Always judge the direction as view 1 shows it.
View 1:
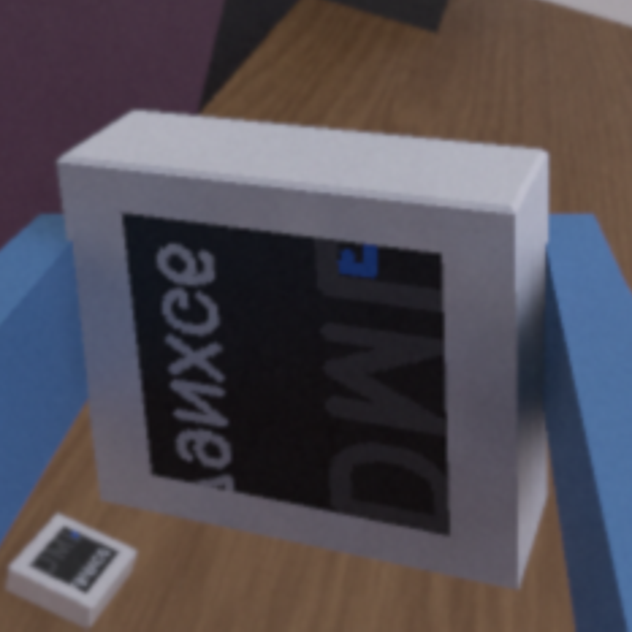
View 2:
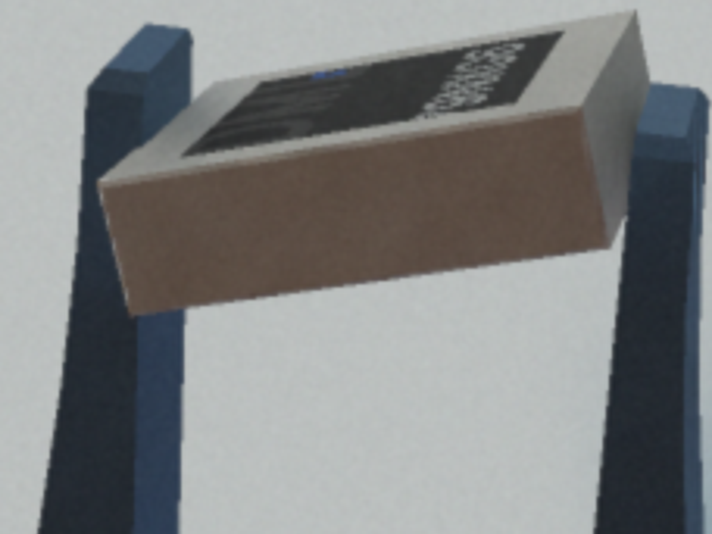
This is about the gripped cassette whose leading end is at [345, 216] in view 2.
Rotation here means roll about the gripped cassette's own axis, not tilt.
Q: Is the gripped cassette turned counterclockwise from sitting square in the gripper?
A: no
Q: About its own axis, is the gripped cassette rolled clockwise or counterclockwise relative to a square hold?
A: clockwise
